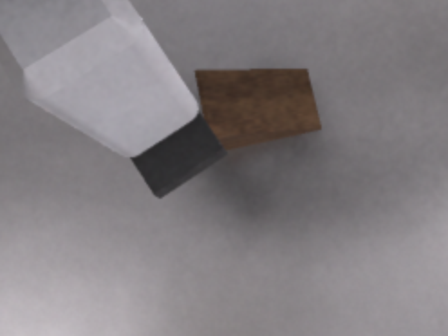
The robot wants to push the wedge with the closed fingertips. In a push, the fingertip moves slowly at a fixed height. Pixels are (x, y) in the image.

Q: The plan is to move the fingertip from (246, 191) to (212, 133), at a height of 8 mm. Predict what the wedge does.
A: It slides, and turns clockwise by about 25° (seen from above).

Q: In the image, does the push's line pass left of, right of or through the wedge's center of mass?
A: Left of it

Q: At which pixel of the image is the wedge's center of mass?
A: (248, 107)

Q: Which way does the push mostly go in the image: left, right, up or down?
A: up
